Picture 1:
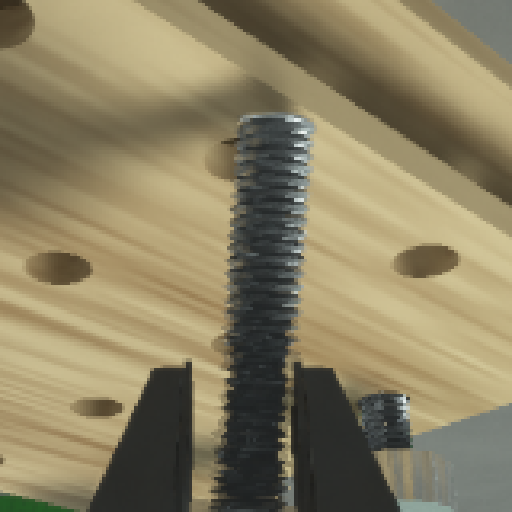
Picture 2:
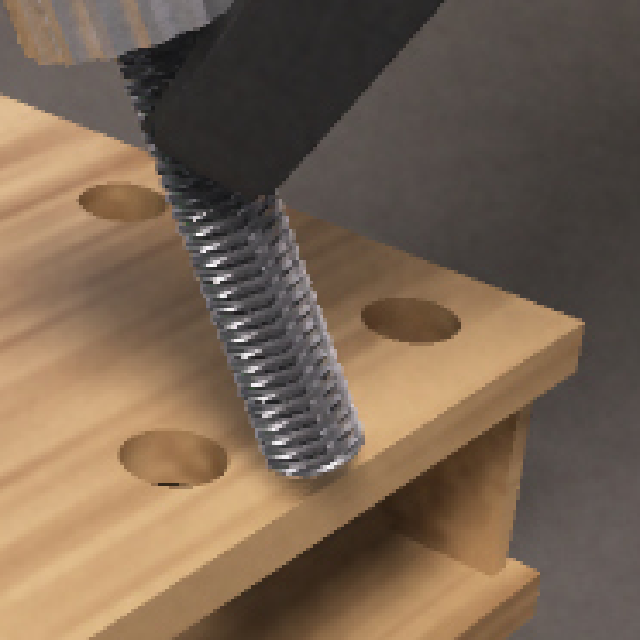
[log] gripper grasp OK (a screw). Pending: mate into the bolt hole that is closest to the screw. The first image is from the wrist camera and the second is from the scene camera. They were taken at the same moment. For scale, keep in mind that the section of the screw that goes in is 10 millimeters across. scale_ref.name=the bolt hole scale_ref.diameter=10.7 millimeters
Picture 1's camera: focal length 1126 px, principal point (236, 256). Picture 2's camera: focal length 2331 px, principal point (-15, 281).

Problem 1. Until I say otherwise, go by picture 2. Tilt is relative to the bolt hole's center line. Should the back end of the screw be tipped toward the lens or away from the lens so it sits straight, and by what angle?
Toward the lens, 2°
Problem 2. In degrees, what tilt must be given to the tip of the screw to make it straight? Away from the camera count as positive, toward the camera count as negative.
+2°
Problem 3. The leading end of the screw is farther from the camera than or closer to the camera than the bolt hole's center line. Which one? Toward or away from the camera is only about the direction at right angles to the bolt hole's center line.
closer
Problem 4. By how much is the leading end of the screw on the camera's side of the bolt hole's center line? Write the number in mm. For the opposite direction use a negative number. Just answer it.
1.5
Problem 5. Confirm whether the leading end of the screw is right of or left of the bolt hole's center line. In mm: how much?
13.5 mm right
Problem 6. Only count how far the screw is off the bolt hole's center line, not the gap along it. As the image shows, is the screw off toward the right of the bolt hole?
Yes
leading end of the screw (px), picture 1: (276, 121)
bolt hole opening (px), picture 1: (243, 160)
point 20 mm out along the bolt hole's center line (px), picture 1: (247, 292)
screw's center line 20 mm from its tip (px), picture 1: (264, 282)
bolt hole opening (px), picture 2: (173, 457)
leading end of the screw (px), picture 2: (317, 452)
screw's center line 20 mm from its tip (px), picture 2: (250, 271)
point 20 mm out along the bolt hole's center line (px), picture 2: (188, 274)
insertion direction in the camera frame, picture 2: [-0.03, 0.89, 0.46]
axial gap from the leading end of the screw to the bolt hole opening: 3.1 mm
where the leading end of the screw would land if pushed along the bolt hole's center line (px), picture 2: (313, 480)
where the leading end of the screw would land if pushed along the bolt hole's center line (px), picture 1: (275, 100)
